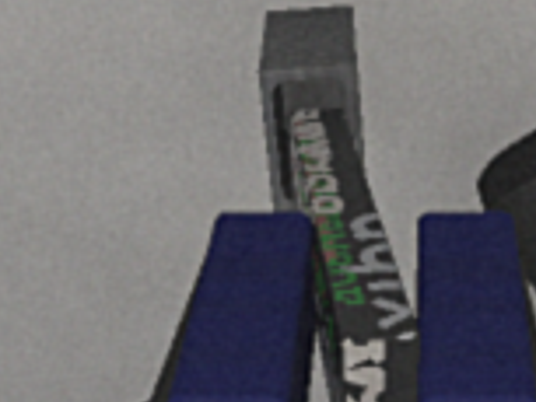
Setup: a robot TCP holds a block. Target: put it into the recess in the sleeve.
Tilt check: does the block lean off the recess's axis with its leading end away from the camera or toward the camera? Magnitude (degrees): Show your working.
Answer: Leading end at x=318, y=162
50 mm back along its center line: x=371, y=366
If it were straight, that would be at x=315, y=387
The difference has a component of 18.8 px toward the camera
At about 8.99 px/mm, that's 18.8 / 8.99 = 2.1 mm
Its tail end leans asin(2.1 / 50) = 2° that way, so its leading end points away from the camera
Final answer: away, 2°

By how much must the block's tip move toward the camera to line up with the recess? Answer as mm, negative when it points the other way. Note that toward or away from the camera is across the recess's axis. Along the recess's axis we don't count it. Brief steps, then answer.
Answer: Leading end at x=318, y=162, recess at x=313, y=140
Gap along the axis ≈ 4.1 mm
Pushed straight in, it lands at x=318, y=149
Its miss has a component of 8.9 px away from the camera
Scale that way ≈ 6.91 px/mm
Offset = 8.9 / 6.91 = 1.3 mm
Final answer: 1.3

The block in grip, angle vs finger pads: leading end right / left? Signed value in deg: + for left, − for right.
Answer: 9

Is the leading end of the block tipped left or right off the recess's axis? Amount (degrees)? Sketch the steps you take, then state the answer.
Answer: Leading end at x=318, y=162
50 mm back along its center line: x=371, y=366
If it were straight, that would be at x=315, y=387
The difference has a component of 55.6 px right
At about 10.49 px/mm, that's 55.6 / 10.49 = 5.3 mm
Its tail end leans asin(5.3 / 50) = 6° that way, so its leading end points left
Final answer: left, 6°
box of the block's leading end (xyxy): [289, 107, 346, 217]
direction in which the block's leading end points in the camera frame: [-0.17, -0.29, 0.94]
